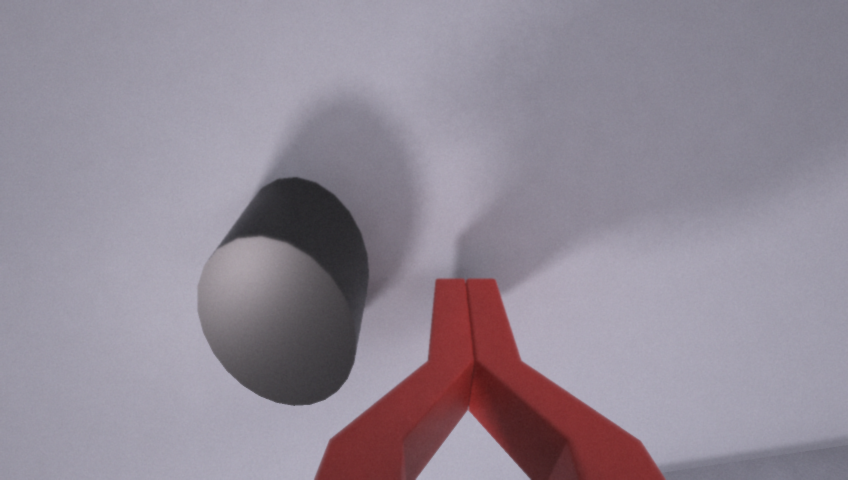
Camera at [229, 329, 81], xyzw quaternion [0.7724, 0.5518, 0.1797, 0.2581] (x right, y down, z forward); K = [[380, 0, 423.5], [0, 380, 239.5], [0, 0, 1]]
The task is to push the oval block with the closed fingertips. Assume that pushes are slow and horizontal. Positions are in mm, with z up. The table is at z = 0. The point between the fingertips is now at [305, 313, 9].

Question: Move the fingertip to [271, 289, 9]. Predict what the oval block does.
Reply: It slides, and turns counterclockwise by about 35° (seen from above).
